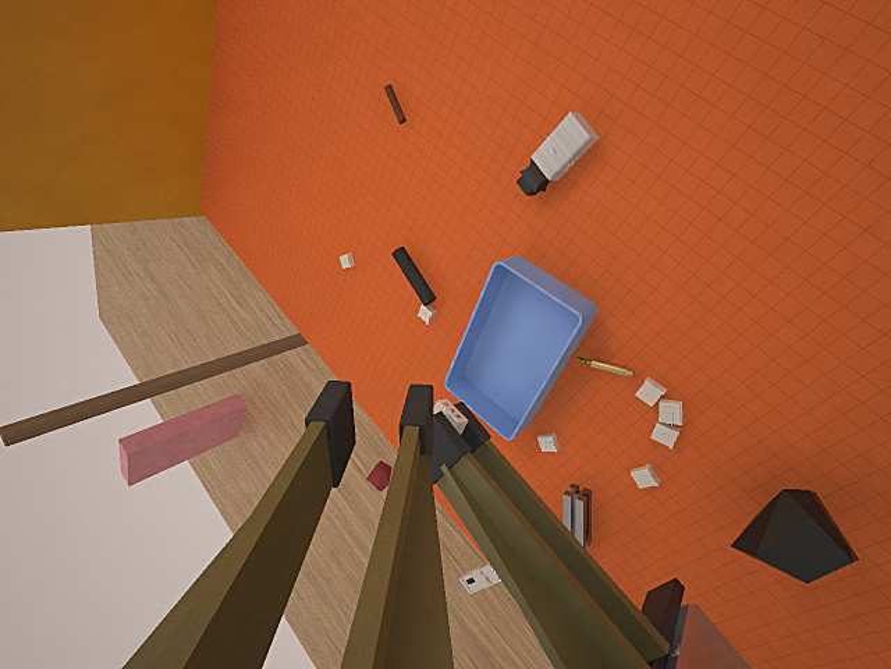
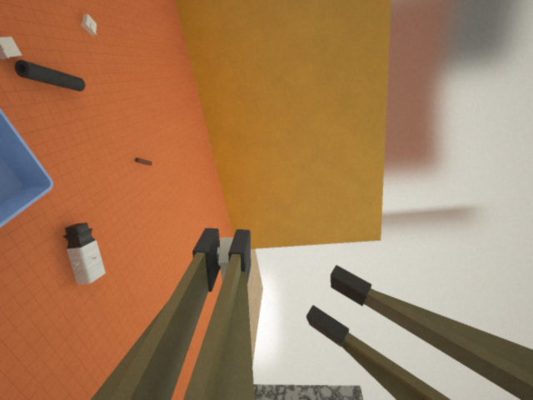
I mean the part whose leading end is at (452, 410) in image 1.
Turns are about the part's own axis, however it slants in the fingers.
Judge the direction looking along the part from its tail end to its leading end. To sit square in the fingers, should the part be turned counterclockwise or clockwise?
Clockwise
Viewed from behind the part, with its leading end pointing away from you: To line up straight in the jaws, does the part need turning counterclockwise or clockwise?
Clockwise
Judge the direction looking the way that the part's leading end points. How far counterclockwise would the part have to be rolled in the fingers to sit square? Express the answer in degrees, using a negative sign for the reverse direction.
-8
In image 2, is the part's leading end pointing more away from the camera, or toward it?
Away
